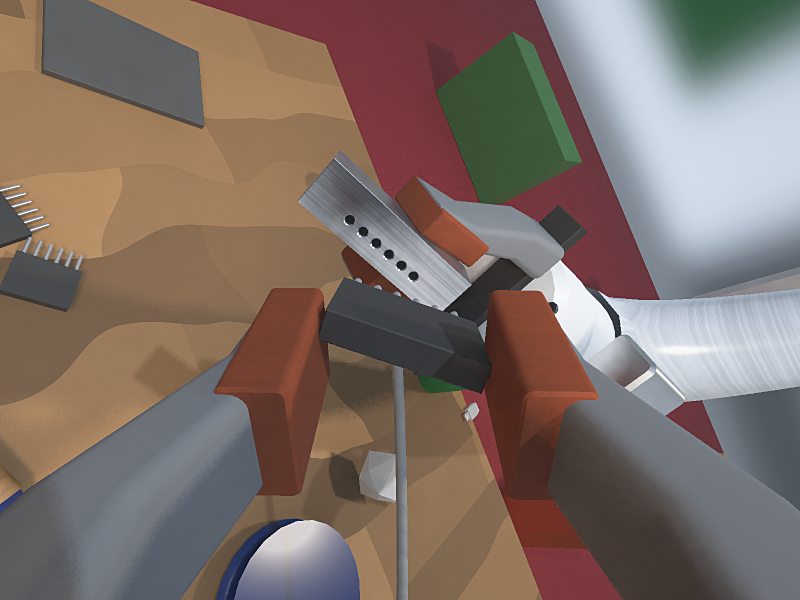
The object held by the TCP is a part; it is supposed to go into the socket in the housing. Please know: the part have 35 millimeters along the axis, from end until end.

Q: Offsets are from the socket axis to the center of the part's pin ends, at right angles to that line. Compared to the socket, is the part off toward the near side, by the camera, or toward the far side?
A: Toward the far side, 5 mm.
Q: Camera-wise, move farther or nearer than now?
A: Nearer
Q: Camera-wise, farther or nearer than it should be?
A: Farther
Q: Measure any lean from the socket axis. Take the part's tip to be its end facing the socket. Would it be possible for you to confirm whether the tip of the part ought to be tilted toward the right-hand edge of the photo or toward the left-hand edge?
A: It ought to be tilted toward the left-hand edge.
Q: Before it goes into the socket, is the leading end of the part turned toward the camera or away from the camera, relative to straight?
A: away
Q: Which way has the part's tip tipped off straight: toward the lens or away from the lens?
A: Away from the lens, by 10°.
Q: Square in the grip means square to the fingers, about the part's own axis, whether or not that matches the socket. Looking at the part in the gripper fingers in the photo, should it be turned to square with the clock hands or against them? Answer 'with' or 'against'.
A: against
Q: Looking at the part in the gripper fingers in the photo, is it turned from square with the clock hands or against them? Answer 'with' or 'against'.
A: with
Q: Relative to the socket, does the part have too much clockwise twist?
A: No.
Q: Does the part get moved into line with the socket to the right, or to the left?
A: left
